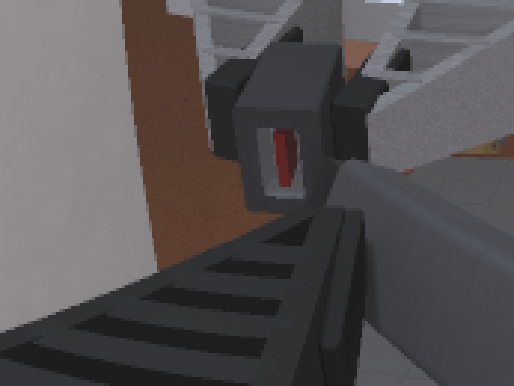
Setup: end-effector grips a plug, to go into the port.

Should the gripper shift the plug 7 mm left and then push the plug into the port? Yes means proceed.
No. Tilt the plug's back end 26° left and 23° to the far side, pivoting on its tip. Turn it 27° counterclockwise, as seen from its back end. Then make that move, and push it straight in.

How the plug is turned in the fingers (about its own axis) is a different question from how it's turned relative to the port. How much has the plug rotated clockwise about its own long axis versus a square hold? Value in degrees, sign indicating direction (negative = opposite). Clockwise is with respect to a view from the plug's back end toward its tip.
24

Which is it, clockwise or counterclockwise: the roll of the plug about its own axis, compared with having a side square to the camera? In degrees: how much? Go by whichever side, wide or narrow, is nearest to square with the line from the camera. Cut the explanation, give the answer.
23° counterclockwise

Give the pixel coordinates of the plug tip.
(327,198)

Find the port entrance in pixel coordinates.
(280,163)

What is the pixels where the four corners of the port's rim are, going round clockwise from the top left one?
(256,126), (297,129), (305,198), (264,195)

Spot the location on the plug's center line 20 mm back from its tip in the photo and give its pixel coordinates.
(398,253)

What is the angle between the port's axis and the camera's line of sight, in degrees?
35

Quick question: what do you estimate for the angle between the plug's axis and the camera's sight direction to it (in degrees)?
31

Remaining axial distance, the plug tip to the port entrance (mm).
5 mm

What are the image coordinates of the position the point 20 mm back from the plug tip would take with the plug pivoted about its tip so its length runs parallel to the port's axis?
(303,290)

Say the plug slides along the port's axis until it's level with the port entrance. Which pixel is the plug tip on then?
(333,177)

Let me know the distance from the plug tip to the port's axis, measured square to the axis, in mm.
7
